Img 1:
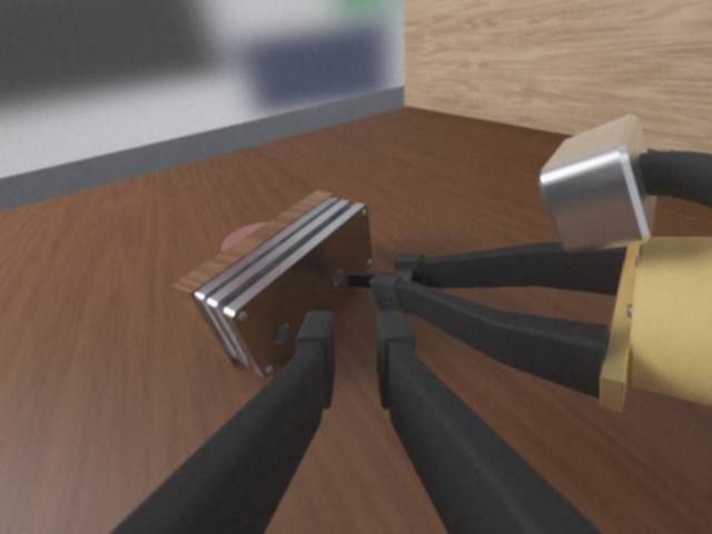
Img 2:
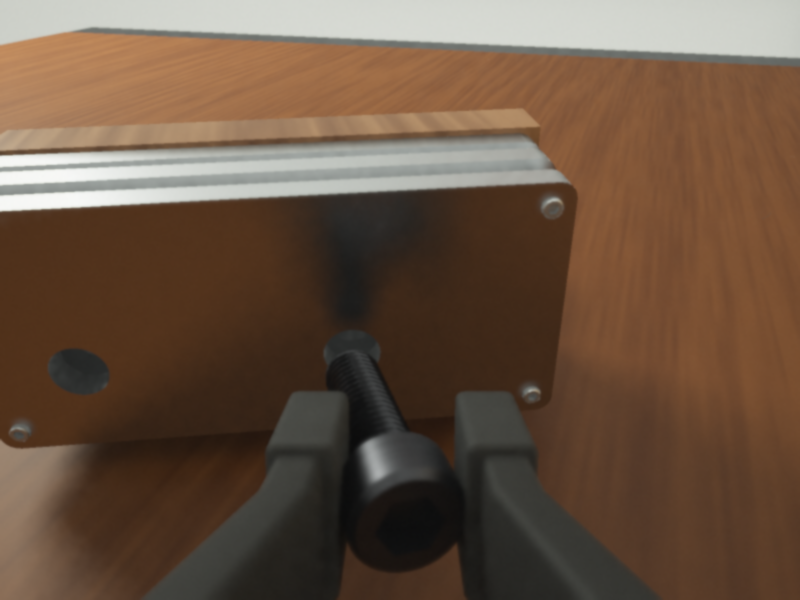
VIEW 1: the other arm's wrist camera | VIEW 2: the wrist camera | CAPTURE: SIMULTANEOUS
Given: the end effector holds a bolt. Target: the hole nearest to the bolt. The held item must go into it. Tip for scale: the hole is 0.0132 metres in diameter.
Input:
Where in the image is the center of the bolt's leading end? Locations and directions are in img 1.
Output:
(350, 278)
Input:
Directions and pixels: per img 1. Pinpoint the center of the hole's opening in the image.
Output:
(338, 277)
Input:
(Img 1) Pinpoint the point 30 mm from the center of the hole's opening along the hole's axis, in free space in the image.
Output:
(371, 289)
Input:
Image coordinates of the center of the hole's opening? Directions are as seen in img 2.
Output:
(352, 353)
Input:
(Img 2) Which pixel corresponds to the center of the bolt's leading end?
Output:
(351, 373)
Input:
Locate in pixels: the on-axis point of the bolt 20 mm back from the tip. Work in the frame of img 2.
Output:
(370, 421)
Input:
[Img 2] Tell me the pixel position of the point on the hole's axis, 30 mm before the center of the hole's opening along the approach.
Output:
(356, 443)
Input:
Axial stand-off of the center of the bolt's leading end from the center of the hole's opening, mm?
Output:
12.5 mm
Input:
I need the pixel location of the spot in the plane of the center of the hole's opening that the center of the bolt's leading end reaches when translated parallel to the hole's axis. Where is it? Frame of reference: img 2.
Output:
(350, 340)
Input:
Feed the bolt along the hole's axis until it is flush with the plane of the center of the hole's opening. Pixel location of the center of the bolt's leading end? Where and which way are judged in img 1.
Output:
(337, 274)
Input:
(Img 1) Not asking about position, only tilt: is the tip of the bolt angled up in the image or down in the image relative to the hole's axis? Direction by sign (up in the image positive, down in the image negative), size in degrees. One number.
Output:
-13.5
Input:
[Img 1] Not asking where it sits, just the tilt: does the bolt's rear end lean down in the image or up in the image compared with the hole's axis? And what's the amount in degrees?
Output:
13.5 degrees up
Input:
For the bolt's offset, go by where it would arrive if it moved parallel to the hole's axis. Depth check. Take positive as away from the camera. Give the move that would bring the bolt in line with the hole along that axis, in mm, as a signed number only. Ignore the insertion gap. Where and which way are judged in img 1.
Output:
+2.8
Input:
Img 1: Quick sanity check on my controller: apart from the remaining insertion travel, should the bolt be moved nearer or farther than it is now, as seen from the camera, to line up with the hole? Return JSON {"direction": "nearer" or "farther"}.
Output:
{"direction": "farther"}
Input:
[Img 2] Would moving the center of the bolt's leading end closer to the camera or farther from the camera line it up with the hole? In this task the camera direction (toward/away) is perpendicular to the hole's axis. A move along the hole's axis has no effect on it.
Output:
Farther
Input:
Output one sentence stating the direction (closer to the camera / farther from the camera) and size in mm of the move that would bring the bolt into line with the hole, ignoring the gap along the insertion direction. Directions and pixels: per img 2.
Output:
Move it 3.6 mm farther from the camera.
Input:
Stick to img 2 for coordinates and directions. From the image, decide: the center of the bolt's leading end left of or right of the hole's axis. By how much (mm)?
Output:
0.3 mm left
